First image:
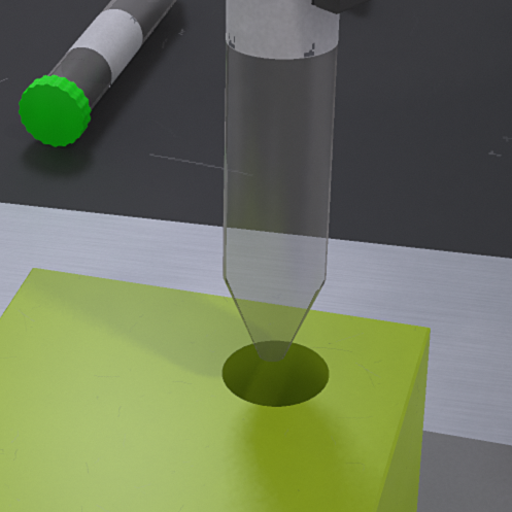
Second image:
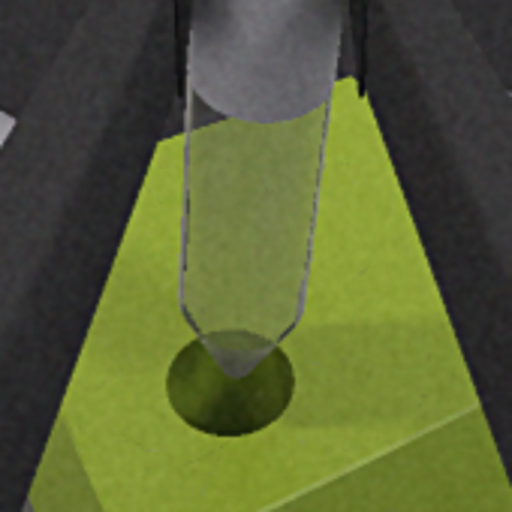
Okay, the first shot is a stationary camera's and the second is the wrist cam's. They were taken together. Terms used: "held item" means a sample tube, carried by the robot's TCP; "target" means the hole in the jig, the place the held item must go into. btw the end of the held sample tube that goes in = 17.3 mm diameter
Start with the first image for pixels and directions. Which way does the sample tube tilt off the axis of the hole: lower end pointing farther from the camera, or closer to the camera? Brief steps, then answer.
If it were straight, the sample tube would be seen about 52° from end-on
It's seen about 60° from end-on
Its upper end leans 60 - 52 = 8° farther from the camera, so its lower end points closer to the camera
So: Closer
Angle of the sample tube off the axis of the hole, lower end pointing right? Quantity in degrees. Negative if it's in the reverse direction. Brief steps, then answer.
Lower end at (271, 355)
50 mm back along its center line: (280, 81)
If it were straight, that would be at (273, 98)
The difference has a component of 7.1 px right
At about 6.44 px/mm, that's 7.1 / 6.44 = 1.1 mm
Its upper end leans asin(1.1 / 50) = 1° that way, so its lower end points left
So: -1
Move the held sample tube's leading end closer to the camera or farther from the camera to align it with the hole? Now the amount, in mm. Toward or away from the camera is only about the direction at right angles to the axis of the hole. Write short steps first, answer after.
The first image: lower end at (271, 355), hole at (275, 372)
The second image: lower end at (236, 364), hole at (230, 380)
Let g be the gap along the axis, d the offset away from the first image's camera, and s the offset to the right in the first image
s ≈ -0.7 mm
In the first image it looks 3.0 mm out along the axis: 0.79 g + 0.62 d = 3.0
In the second image it looks 2.1 mm out along the axis: 0.64 g - 0.59 d - 0.49 s = 2.1
Solving: g = 3.3 mm, d = 0.6 mm
So: Closer, 0.6 mm
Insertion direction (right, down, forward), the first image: [0.05, 0.82, 0.57]
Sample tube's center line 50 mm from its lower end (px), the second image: (257, 111)
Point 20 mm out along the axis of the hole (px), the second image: (228, 278)
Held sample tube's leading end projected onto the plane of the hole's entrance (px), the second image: (236, 380)
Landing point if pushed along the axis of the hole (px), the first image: (271, 370)
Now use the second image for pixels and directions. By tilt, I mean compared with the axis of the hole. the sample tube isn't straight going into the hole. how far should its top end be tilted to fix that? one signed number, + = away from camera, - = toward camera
+6°
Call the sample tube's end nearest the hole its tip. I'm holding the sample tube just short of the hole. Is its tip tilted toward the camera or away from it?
Away from the camera.
